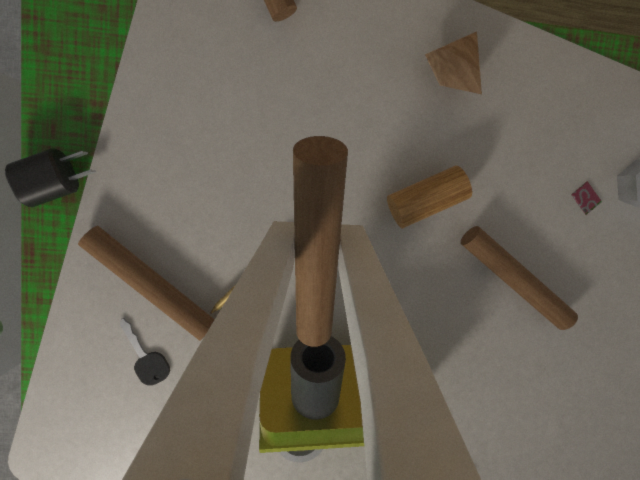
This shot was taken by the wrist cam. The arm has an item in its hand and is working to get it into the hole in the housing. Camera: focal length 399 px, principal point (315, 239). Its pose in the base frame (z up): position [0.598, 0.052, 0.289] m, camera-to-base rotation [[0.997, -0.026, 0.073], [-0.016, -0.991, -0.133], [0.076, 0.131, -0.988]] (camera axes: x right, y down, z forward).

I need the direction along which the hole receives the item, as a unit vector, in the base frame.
[0.00, -0.81, -0.59]
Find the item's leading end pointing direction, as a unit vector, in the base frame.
[0.01, -0.80, -0.59]
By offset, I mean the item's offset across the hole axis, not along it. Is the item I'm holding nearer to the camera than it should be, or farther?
It's nearer than it should be.
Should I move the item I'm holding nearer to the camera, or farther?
I should move it farther.
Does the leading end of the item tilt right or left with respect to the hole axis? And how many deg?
0.5° right
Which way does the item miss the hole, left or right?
left
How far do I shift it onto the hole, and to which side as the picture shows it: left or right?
3.0 mm to the right
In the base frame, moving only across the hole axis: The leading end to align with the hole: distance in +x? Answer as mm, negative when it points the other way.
3.3
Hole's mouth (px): (318, 356)
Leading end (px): (314, 330)
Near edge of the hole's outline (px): (317, 371)
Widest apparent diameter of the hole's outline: 32 px
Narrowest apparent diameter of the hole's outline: 29 px
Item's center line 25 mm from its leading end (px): (315, 300)
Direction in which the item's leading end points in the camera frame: [-0.02, 0.72, 0.69]
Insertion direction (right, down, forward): [-0.03, 0.72, 0.69]
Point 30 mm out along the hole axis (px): (320, 325)
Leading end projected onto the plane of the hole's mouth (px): (312, 361)
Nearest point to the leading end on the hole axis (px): (320, 325)
